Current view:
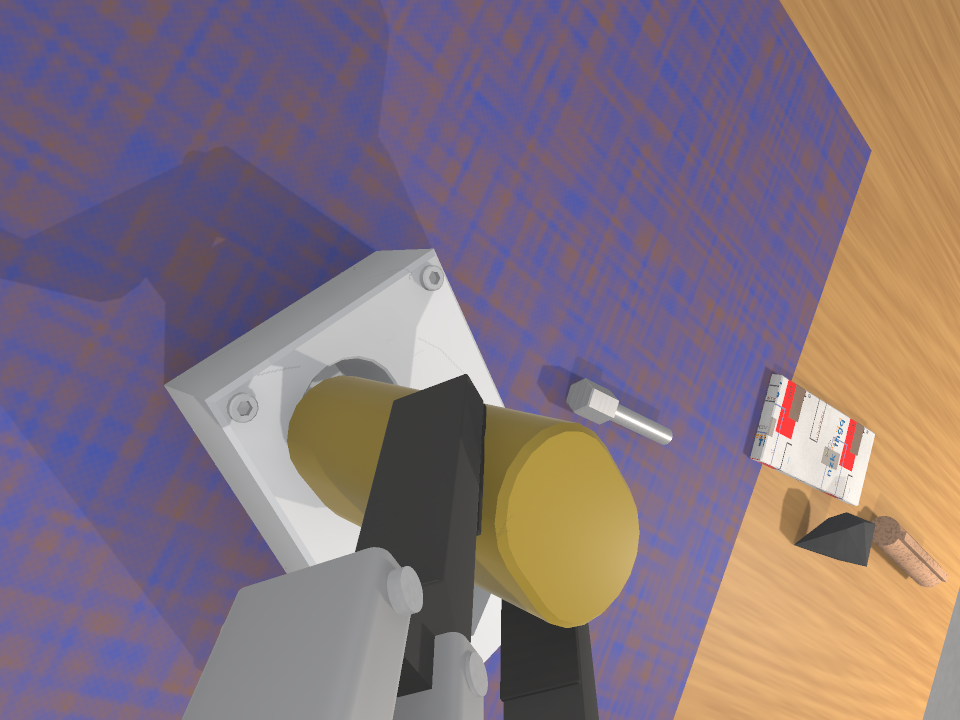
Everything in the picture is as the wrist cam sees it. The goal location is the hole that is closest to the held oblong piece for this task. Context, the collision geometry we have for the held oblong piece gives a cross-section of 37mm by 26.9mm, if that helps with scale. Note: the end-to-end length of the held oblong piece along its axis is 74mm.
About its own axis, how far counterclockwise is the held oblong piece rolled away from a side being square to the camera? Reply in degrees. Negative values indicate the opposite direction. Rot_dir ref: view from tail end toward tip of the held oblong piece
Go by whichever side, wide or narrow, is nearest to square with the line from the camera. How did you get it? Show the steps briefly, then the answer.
Across its tip, its midline runs from (313, 484) to (385, 412)
Square to the camera, that would run from (331, 497) to (369, 398)
So it's rolled about 28° clockwise
Final answer: -28

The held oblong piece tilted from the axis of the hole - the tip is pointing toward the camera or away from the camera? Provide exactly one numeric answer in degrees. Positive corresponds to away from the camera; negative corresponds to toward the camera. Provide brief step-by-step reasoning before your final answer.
Tip at (350, 447)
50 mm back along its center line: (483, 494)
If it were straight, that would be at (483, 494)
The difference has a component of 0.0 px away from the camera
At about 4.01 px/mm, that's 0.0 / 4.01 = 0.0 mm
Its tail end leans asin(0.0 / 50) = 0° that way
Final answer: 0

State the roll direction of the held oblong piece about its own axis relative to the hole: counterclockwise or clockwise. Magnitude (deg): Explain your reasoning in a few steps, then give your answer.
Across its tip, its midline runs from (313, 484) to (385, 412)
Matched to the hole, that would run from (309, 479) to (389, 417)
So it's rolled about 8° counterclockwise
Final answer: counterclockwise, 8°

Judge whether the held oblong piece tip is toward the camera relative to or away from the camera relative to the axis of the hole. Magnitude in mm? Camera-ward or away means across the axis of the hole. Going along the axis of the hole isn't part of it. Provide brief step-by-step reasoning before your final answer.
Tip at (350, 447), hole at (362, 431)
Gap along the axis ≈ 3.1 mm
Pushed straight in, it lands at (344, 445)
Its miss has a component of 12.6 px toward the camera
Scale that way ≈ 3.56 px/mm
Offset = 12.6 / 3.56 = 3.5 mm
Final answer: toward, 3.5 mm

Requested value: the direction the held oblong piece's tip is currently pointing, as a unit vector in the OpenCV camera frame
[-0.62, -0.09, 0.78]

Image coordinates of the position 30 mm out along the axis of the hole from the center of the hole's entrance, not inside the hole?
(433, 454)

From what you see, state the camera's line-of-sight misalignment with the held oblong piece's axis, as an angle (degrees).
31°
